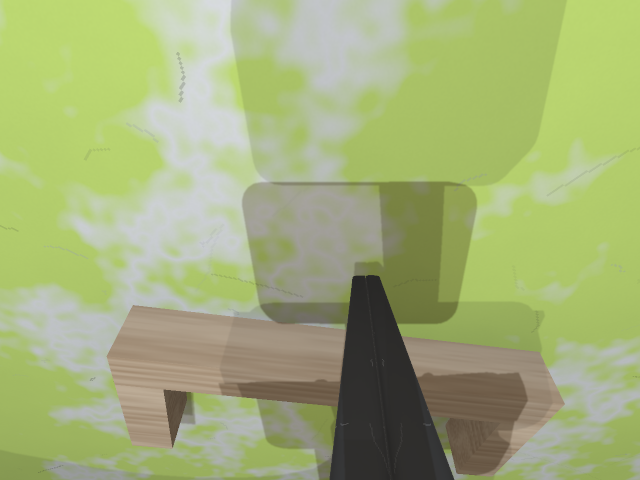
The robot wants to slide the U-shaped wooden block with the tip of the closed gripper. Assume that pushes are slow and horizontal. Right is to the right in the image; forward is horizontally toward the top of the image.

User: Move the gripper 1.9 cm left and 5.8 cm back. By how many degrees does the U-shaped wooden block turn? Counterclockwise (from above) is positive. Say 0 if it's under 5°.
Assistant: 14

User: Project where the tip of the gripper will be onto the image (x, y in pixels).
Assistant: (307, 387)

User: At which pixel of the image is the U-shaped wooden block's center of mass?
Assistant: (335, 384)

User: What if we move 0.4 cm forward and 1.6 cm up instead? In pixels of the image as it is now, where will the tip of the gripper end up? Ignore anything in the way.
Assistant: (371, 312)

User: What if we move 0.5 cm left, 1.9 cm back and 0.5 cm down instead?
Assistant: (345, 310)
